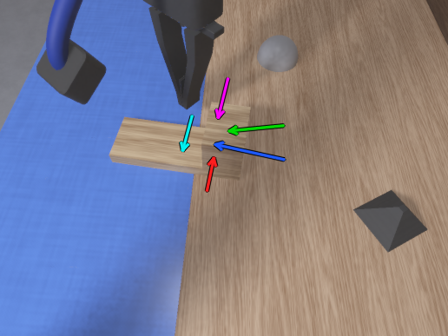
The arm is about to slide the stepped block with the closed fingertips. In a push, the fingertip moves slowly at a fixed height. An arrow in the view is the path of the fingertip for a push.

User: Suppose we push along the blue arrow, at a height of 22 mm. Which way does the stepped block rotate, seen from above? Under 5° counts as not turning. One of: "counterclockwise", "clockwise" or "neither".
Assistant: neither
